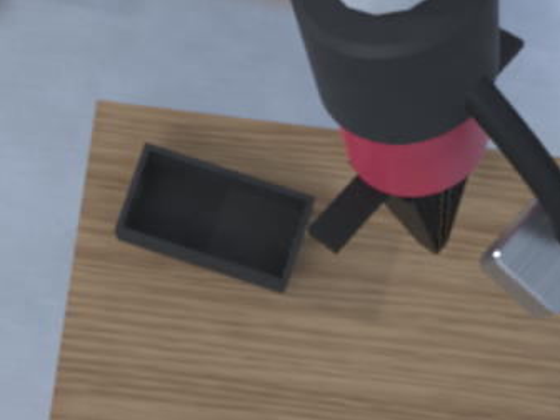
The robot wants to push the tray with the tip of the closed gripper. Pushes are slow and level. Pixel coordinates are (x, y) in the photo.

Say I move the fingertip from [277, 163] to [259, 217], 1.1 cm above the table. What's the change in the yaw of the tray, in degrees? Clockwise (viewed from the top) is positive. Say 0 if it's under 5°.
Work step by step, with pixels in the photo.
In the photo, it goes mostly down.
The center of mass is at [214, 220].
The push's line passes right of the center of mass.
Pushing down, right of the center of mass, turns it clockwise.
Answer: 20
